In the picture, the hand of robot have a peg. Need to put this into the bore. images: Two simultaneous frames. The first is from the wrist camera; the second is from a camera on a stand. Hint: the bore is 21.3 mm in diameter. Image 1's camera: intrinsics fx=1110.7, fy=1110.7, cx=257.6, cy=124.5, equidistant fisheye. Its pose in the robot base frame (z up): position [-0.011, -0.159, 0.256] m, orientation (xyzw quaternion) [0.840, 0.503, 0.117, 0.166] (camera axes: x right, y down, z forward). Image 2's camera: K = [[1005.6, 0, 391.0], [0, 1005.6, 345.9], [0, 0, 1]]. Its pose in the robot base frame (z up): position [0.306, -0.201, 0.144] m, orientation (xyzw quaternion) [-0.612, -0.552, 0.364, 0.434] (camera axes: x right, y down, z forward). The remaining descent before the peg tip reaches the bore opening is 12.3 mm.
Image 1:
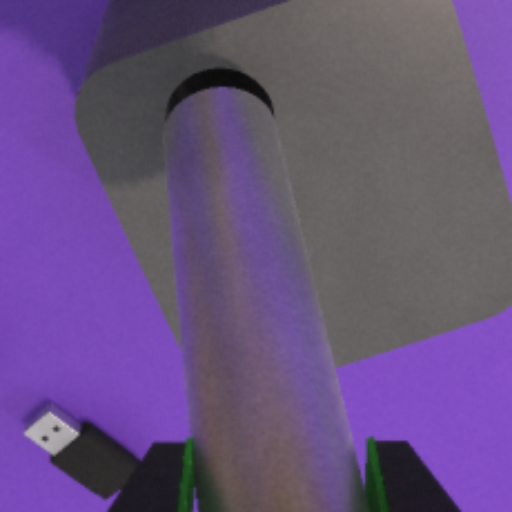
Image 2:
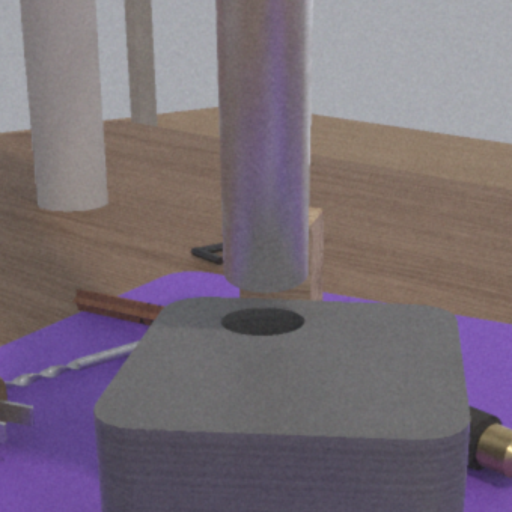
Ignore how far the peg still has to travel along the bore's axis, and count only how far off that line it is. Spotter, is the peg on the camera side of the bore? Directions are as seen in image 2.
No
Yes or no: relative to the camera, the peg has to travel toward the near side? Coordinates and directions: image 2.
Yes
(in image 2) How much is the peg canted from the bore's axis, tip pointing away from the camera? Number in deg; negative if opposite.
11
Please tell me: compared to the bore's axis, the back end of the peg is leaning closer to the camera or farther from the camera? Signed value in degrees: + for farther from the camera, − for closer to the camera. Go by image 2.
-11
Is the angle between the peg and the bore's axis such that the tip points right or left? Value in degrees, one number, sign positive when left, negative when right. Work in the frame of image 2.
0
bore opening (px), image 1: (219, 119)
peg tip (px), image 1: (219, 136)
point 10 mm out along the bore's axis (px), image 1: (219, 140)
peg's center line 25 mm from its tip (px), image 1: (233, 219)
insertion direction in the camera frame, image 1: [-0.03, -0.40, 0.92]
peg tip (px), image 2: (265, 272)
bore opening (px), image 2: (262, 321)
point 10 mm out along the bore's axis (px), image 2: (262, 283)
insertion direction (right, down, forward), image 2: [-0.03, 0.93, 0.36]
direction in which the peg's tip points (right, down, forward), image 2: [-0.06, 0.85, 0.52]
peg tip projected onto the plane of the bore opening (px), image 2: (266, 319)
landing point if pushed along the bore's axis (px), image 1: (219, 110)
